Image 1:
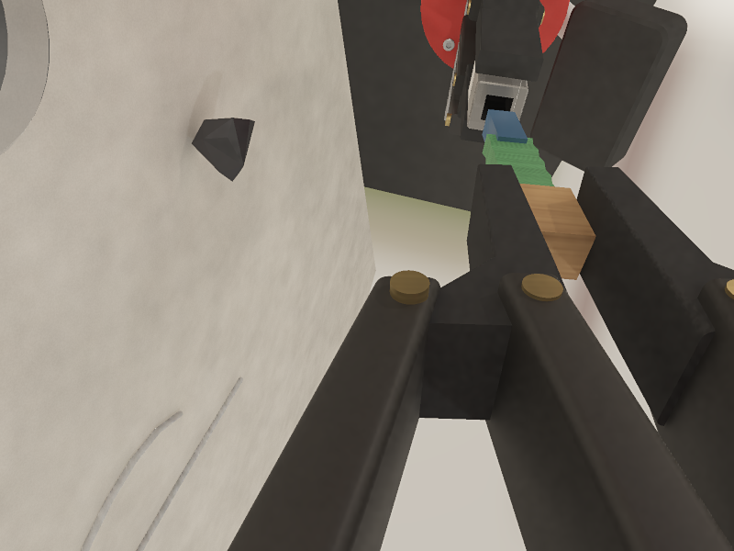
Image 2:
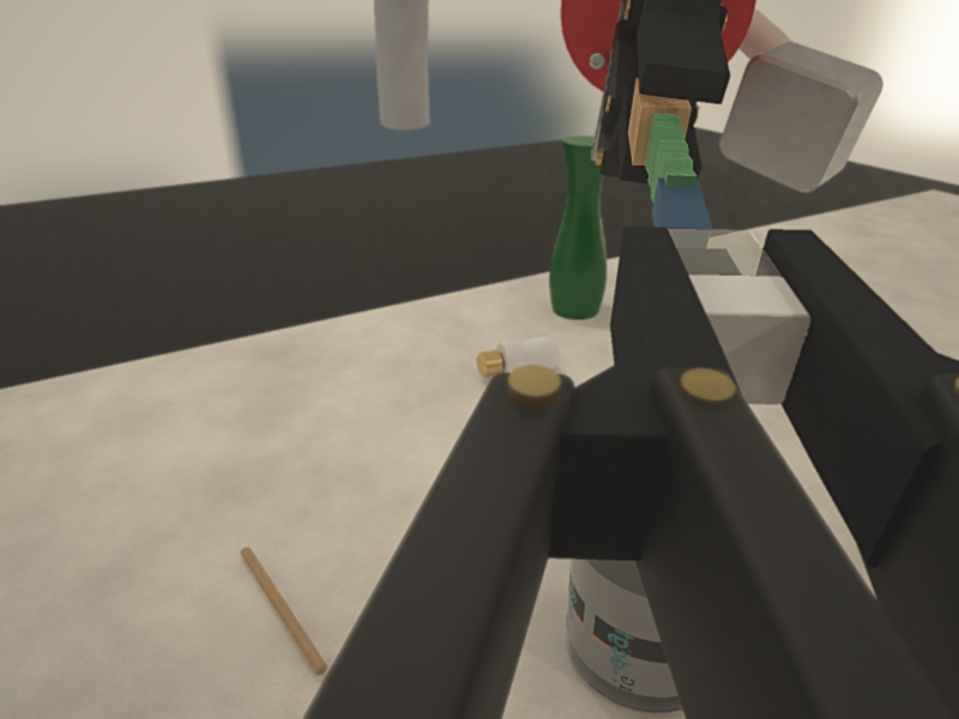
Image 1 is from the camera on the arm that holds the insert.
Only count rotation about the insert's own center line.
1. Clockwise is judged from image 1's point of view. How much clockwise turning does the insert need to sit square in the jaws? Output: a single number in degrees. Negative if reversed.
-4
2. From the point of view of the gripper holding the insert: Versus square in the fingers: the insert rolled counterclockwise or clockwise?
Clockwise
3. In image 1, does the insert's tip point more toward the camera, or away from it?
Away
